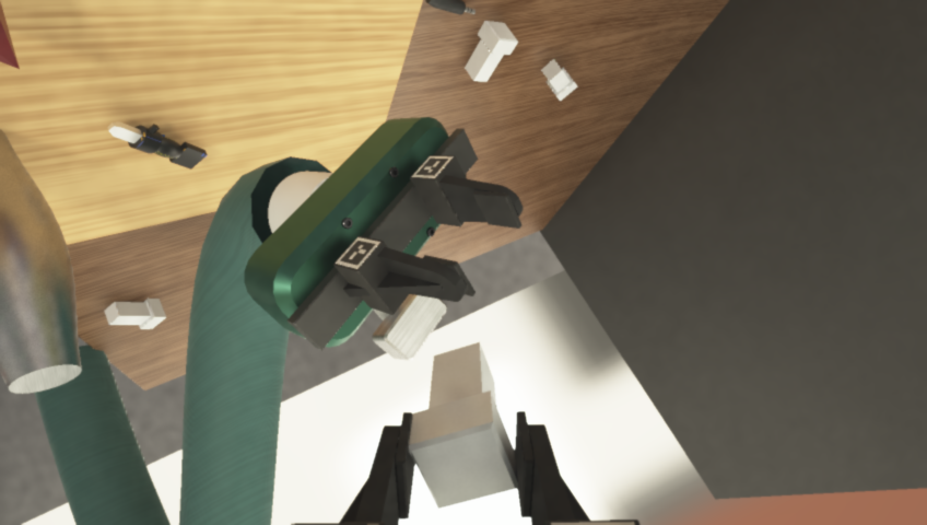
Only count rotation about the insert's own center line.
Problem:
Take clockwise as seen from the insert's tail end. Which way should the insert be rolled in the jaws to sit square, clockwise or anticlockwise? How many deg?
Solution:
clockwise, 19.0°
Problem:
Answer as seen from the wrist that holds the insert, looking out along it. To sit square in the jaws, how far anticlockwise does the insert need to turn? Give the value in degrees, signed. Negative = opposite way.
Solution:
-19.0
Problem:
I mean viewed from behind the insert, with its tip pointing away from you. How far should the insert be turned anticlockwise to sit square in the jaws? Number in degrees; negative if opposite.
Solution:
-19.0
